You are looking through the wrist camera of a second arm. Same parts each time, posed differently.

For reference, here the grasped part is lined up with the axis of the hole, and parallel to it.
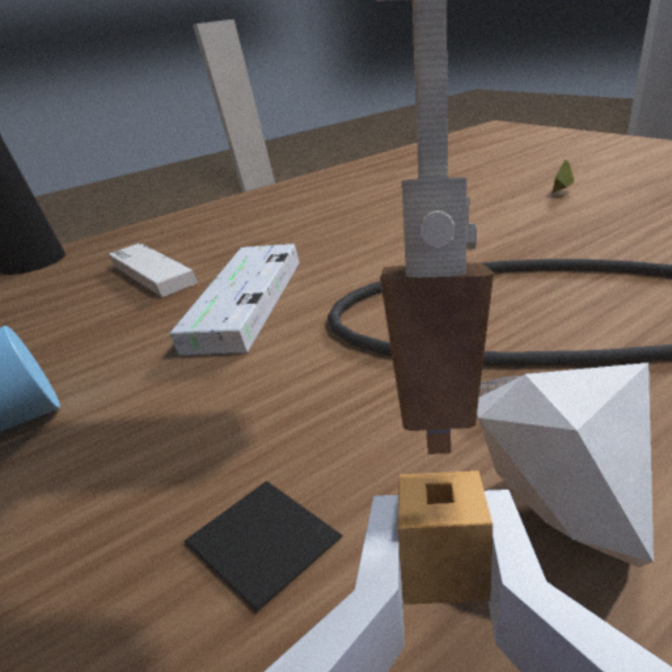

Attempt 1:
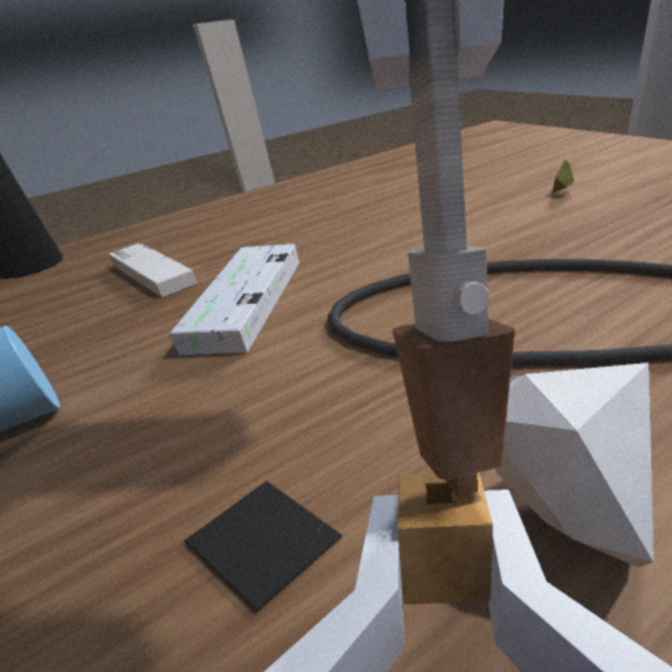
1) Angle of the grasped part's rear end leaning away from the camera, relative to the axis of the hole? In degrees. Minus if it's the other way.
0
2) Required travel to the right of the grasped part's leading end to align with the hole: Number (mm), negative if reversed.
-4
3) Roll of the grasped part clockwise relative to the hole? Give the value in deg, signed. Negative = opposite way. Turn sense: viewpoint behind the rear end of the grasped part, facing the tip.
-18

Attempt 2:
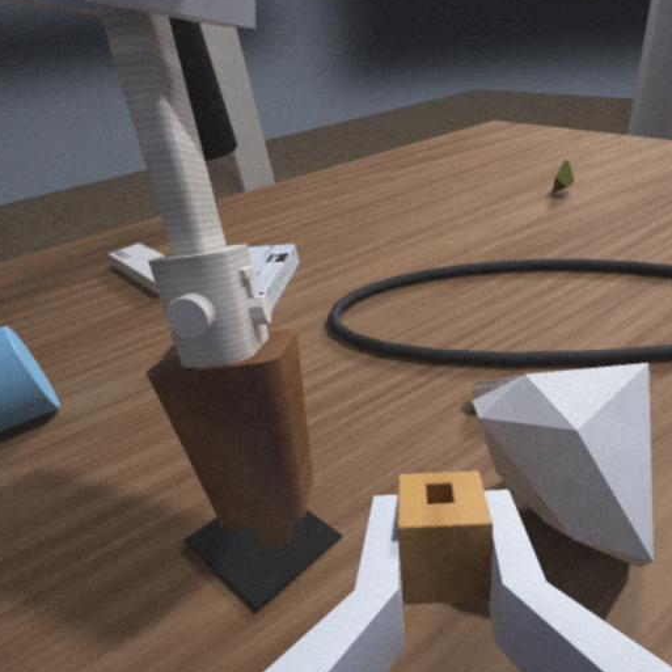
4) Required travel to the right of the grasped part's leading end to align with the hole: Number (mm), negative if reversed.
+26
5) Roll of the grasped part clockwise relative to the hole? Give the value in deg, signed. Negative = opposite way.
-2

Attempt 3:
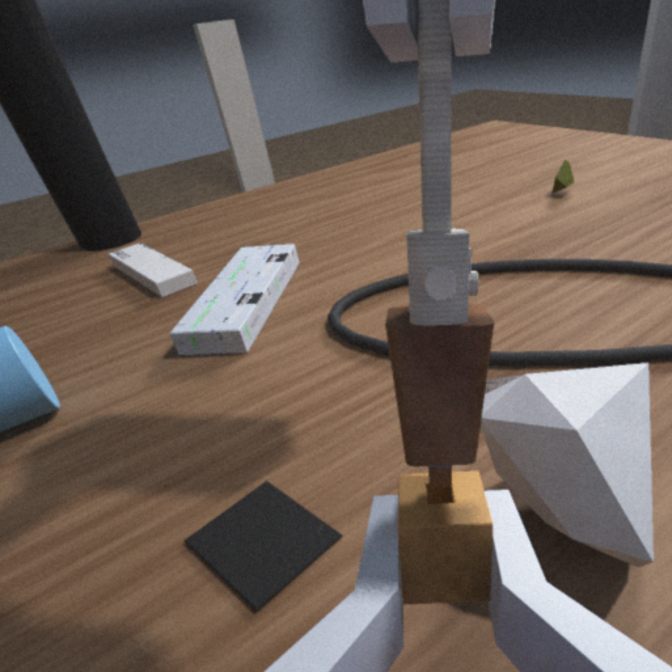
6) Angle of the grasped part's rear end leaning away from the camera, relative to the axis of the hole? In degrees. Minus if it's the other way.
0
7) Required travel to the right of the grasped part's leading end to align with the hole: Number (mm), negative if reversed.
0
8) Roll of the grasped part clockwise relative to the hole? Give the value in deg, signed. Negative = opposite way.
0
